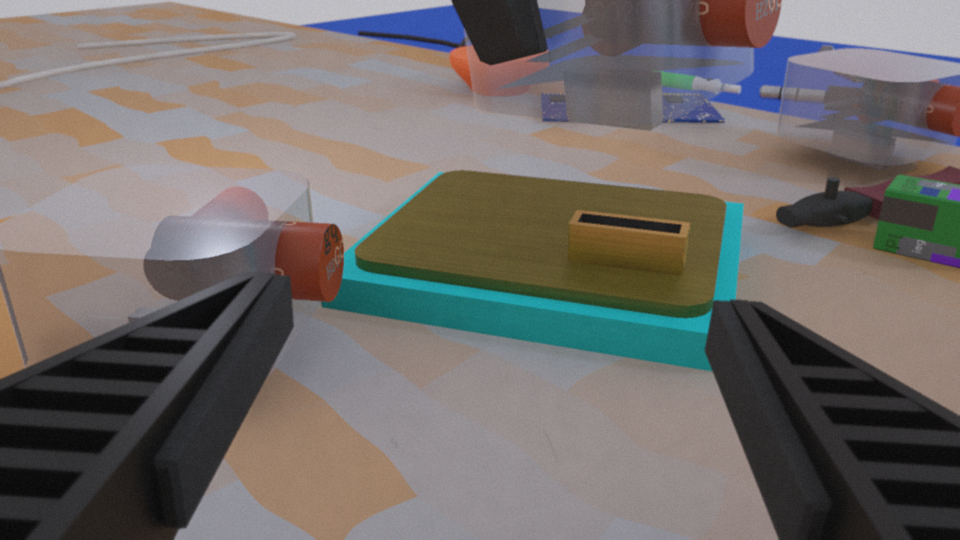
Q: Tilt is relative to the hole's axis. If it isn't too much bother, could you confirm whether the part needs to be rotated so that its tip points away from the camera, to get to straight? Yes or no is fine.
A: No

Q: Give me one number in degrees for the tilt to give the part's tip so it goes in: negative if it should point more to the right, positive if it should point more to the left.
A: +7°

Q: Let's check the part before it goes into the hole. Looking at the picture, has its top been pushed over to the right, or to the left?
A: Left

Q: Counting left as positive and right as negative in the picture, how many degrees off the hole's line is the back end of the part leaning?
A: 7°

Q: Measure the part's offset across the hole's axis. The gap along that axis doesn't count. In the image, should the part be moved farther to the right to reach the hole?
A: Yes

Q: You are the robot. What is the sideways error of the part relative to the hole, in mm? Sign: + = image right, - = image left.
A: -5 mm
